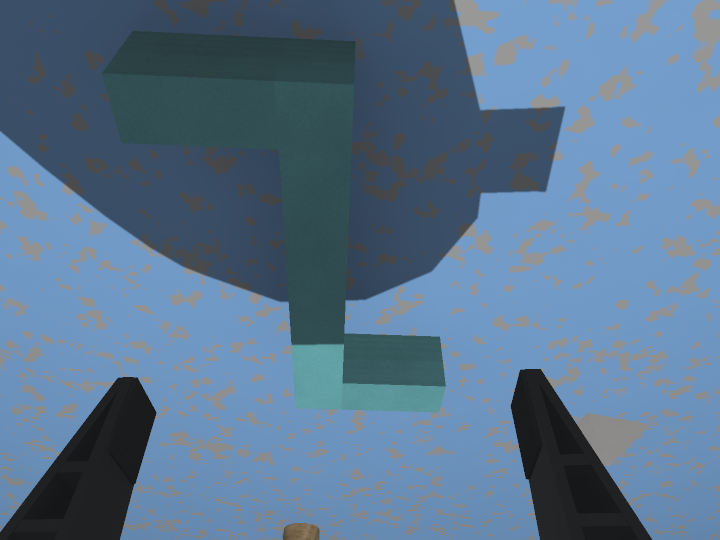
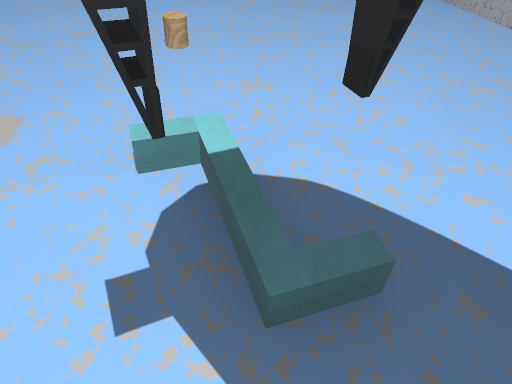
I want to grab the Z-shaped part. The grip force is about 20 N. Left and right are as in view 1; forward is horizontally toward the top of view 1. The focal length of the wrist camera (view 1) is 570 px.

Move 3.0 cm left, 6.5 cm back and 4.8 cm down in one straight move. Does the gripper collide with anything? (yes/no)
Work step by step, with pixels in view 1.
Path of the gripper's tip: [329, 391] to [252, 379]
Height above the table: 9.8 cm to 5.0 cm
Nothing is in the way.
Answer: no

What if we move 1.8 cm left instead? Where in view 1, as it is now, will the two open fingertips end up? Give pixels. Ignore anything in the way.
[50, 394] and [414, 387]

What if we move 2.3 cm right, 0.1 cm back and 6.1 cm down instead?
[299, 202] and [560, 194]

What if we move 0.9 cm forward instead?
[134, 365] and [525, 357]

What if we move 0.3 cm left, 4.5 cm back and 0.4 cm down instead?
[188, 484] and [465, 481]
